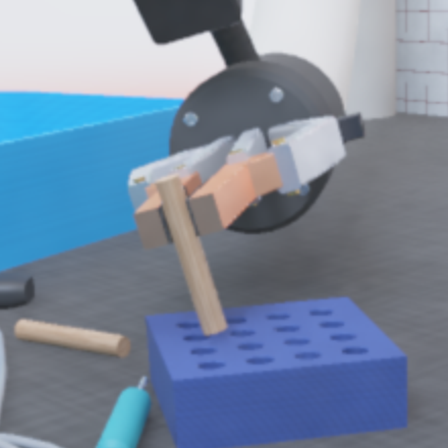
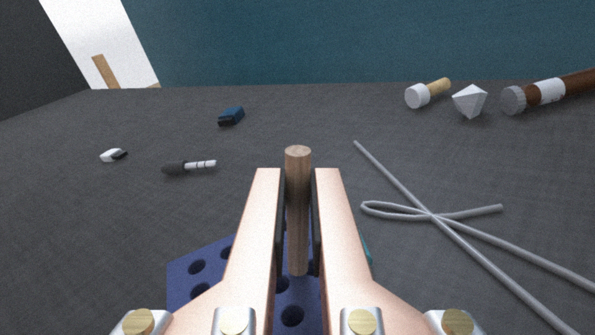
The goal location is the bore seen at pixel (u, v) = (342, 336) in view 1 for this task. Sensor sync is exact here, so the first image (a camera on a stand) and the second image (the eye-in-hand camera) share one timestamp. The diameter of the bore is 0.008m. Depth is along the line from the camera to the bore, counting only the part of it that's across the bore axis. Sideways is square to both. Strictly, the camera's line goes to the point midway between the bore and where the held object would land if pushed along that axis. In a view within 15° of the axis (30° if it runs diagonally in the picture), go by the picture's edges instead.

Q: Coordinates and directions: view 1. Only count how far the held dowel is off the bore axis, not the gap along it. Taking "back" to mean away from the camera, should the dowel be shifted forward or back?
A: forward

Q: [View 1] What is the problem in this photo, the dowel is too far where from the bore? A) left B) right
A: A

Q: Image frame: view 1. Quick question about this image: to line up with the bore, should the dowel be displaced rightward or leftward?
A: It should be displaced rightward.

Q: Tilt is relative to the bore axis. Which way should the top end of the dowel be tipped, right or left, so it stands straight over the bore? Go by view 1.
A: It should be tipped right.

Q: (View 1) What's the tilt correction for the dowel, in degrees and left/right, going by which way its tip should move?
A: 14° left

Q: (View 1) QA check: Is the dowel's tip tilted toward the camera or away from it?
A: The tip is tilted 2° toward the camera.
